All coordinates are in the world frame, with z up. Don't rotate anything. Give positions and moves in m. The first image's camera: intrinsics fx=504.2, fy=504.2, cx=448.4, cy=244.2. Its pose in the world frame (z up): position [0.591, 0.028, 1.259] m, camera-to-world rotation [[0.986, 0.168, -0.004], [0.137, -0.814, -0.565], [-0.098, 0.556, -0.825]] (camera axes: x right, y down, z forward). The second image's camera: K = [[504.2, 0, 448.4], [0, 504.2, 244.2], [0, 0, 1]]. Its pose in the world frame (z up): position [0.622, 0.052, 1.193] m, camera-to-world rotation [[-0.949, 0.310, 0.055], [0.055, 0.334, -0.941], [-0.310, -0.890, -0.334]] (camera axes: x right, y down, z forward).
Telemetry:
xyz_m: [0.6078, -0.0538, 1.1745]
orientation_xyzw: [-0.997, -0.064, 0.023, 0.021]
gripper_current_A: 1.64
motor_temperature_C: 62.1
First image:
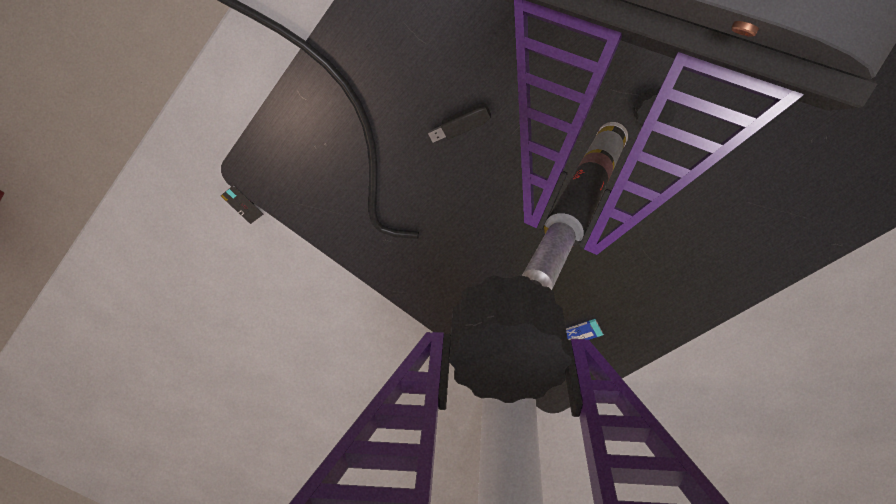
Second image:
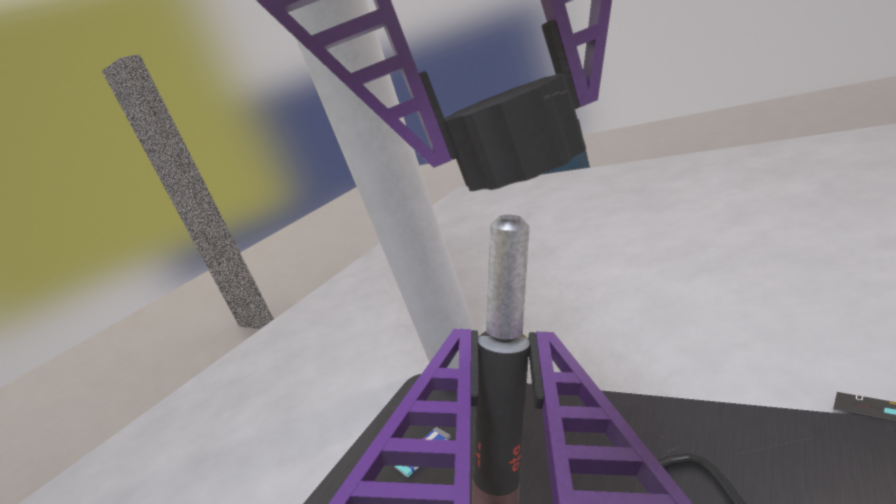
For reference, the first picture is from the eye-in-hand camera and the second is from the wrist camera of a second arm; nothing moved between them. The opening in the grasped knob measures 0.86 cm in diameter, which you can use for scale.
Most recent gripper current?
1.64 A
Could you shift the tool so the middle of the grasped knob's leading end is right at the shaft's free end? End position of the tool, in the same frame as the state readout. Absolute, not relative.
[0.6140, -0.0504, 1.1659]
